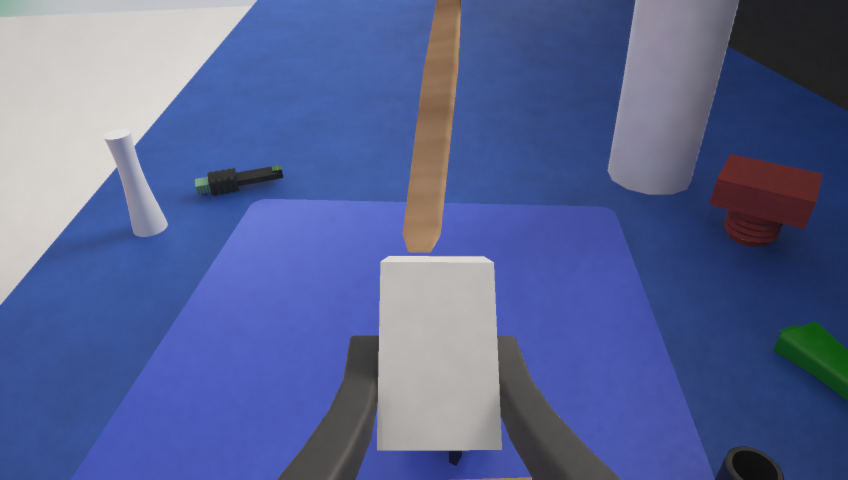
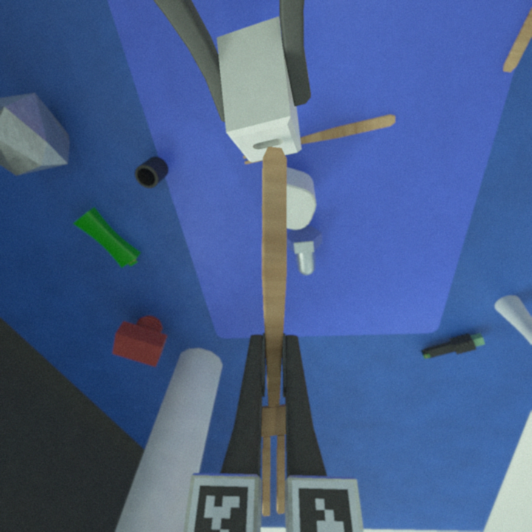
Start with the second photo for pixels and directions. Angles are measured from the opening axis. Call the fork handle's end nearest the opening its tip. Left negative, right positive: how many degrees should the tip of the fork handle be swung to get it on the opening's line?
-6°
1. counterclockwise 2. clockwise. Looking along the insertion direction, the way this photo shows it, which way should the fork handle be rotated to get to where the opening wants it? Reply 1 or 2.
1
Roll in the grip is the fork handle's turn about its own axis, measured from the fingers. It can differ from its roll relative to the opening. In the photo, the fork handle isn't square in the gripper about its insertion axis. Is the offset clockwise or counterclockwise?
Clockwise
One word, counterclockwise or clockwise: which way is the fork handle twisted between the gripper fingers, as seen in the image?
clockwise
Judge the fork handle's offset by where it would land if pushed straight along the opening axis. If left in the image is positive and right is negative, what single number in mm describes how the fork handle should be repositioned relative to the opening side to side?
+2.5 mm
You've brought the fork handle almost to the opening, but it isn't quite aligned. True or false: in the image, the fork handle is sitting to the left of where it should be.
False
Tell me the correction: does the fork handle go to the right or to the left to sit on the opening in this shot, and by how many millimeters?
To the left, 2.5 millimeters
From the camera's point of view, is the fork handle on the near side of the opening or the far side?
The near side.
